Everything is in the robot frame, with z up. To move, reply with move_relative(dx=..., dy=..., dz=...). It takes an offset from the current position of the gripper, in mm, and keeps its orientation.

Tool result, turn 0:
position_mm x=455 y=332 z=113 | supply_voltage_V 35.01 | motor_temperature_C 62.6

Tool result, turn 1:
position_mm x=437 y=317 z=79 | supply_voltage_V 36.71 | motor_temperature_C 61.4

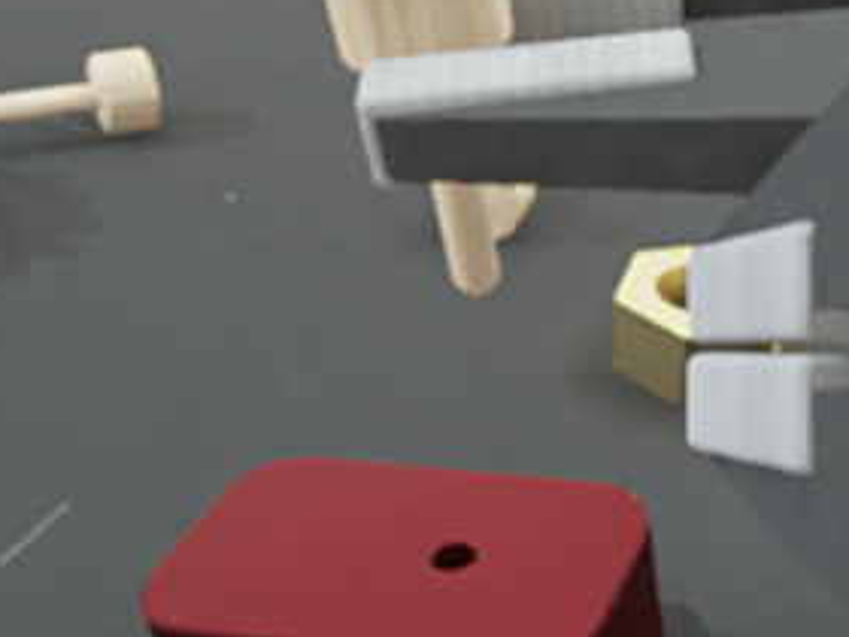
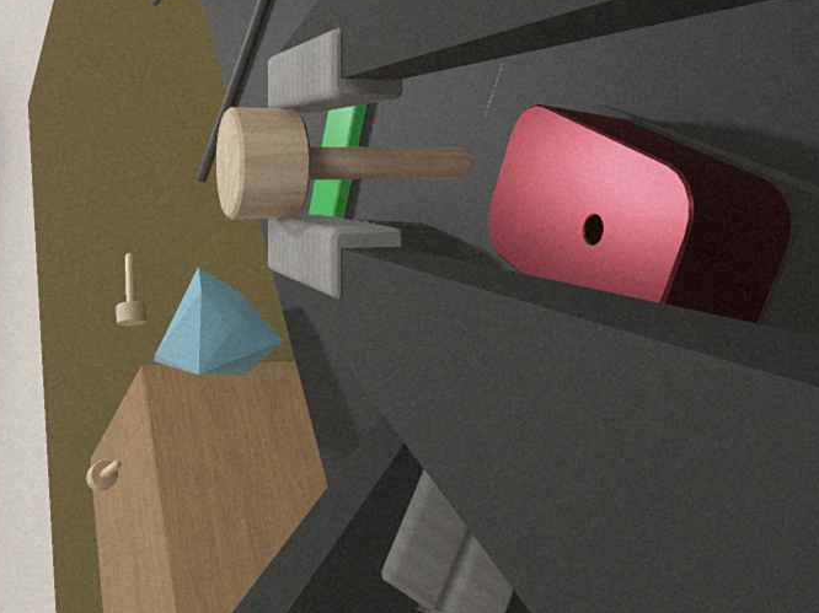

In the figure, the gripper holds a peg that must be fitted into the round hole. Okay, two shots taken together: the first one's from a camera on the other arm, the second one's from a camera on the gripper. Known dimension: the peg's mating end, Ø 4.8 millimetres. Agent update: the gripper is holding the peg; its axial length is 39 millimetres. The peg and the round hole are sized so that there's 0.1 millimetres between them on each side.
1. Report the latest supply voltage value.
36.71 V

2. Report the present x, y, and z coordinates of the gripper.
x=437 y=317 z=79

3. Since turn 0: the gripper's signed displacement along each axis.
x=-18 y=-15 z=-34

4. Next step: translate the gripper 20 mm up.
move_relative(dx=0, dy=0, dz=20)
